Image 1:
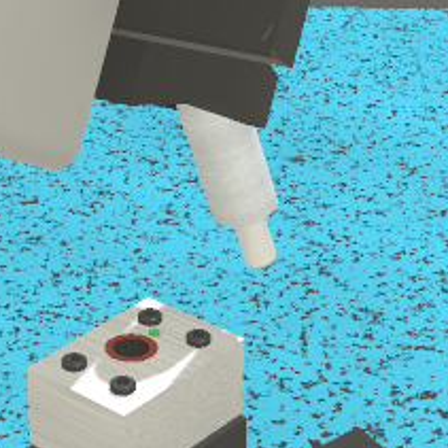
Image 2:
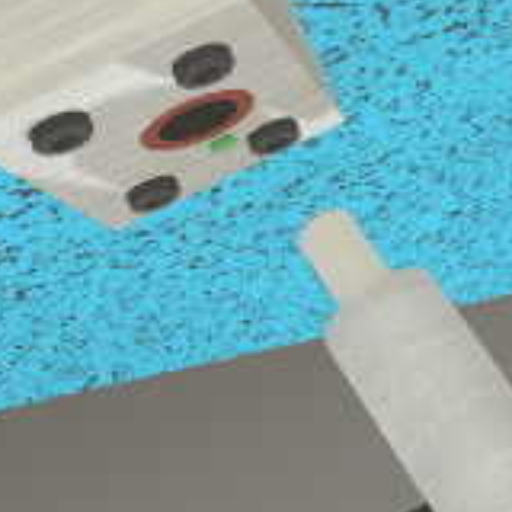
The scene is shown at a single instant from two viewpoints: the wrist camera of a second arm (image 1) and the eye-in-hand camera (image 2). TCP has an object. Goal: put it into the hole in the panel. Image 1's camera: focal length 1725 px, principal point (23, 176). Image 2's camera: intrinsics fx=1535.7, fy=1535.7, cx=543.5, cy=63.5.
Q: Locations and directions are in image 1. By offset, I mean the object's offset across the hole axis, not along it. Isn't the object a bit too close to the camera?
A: No
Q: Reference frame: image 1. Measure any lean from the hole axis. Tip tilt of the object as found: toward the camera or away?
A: As found, the tip is tilted 3° away from the camera.
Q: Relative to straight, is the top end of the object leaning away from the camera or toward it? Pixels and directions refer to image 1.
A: It leans 3 degrees toward the camera.
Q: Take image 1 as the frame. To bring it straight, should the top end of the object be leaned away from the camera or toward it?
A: Lean it 3 degrees away from the camera.
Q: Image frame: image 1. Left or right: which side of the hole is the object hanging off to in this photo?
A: right
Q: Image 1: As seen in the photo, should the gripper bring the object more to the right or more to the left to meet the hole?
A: It should bring it more to the left.
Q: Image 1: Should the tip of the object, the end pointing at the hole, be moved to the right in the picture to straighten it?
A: No
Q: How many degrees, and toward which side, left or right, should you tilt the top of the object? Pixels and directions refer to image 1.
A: 17 degrees, right
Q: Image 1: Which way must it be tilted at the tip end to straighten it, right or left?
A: left
